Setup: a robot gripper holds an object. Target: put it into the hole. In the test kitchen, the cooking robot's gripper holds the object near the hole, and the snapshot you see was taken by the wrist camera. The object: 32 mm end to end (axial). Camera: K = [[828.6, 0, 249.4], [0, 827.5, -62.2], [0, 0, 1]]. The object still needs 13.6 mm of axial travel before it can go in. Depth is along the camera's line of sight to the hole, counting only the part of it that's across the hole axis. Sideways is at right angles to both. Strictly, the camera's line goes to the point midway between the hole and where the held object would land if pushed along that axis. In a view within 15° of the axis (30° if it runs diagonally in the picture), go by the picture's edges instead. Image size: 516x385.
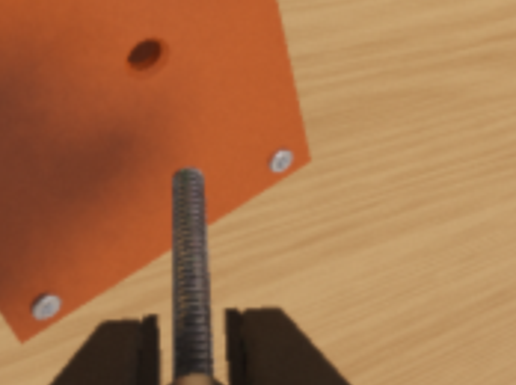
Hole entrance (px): (147, 58)
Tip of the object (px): (188, 178)
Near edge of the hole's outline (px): (139, 47)
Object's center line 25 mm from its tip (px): (193, 360)
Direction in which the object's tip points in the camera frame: [-0.09, -0.41, 0.91]
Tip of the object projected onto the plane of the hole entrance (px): (141, 111)
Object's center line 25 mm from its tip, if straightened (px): (304, 346)
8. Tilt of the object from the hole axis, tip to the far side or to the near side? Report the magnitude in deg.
Far side, 16.8 deg
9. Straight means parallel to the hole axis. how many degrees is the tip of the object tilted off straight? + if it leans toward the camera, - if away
-16.8°
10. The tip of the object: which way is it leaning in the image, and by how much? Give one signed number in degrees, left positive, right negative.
-20.6°
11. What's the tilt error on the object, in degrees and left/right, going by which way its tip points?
20.6° right
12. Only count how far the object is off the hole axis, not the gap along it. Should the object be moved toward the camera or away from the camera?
toward the camera
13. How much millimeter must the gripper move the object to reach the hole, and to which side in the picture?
5 mm to the right
